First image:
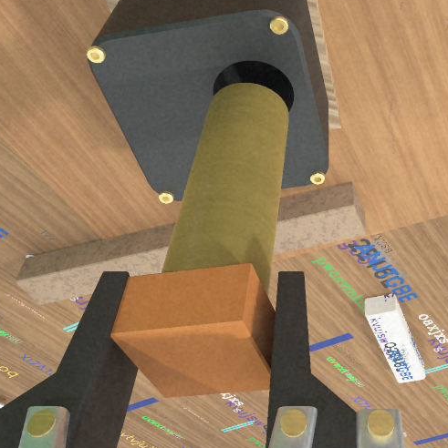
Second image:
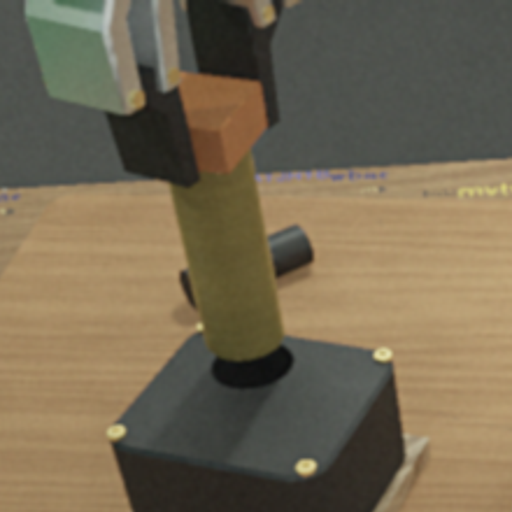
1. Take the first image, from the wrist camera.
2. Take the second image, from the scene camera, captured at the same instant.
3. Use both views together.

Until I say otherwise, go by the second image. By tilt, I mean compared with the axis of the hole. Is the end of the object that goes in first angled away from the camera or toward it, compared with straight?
away
